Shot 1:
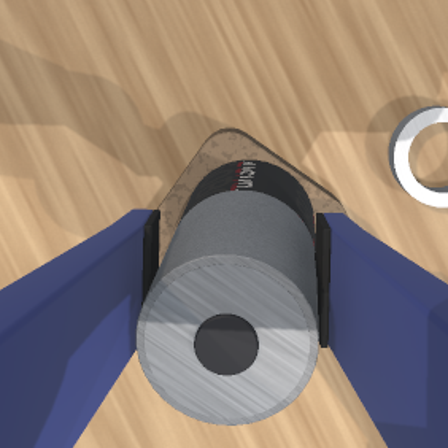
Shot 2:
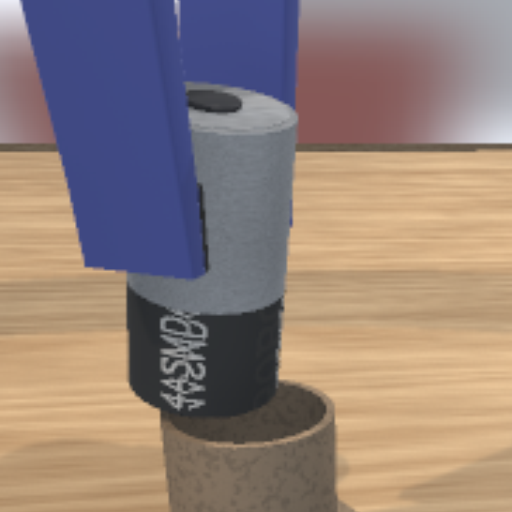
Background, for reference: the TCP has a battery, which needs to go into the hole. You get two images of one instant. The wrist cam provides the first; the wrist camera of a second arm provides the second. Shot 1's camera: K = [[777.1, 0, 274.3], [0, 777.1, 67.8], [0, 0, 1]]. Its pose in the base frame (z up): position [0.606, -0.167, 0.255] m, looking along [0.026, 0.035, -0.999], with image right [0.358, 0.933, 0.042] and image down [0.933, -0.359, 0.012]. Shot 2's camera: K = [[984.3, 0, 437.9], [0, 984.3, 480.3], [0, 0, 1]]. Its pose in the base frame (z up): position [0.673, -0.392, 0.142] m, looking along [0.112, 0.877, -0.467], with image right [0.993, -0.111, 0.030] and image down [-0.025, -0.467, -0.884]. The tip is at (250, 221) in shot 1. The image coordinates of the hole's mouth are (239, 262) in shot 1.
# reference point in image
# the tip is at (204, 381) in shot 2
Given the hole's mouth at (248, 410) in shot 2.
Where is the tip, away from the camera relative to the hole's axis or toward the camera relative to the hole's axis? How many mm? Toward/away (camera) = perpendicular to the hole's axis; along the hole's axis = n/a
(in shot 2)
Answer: away, 7.8 mm

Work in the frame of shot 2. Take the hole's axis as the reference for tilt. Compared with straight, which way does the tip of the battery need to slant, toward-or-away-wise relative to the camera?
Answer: Toward the camera

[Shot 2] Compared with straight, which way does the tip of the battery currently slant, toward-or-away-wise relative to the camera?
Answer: Away from the camera

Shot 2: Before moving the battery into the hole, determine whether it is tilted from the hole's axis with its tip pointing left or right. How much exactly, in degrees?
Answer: left, 6 deg

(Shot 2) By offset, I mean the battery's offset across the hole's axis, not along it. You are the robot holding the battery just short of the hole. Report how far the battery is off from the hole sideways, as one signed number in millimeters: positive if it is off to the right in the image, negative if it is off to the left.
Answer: -9.3 mm

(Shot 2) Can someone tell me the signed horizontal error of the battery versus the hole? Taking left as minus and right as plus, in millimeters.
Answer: -9.3 mm
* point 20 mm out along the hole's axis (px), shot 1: (239, 285)
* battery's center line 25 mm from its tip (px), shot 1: (242, 260)
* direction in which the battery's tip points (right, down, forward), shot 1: [0.04, -0.16, 0.99]
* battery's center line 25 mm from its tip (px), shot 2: (207, 278)
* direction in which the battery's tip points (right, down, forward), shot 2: [-0.16, 0.81, 0.56]
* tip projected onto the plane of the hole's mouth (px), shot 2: (205, 399)
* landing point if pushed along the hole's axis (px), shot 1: (249, 217)

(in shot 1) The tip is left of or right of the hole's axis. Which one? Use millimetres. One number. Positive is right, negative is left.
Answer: 2.8

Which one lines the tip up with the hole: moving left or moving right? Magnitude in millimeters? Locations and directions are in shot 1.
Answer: left, 2.8 mm
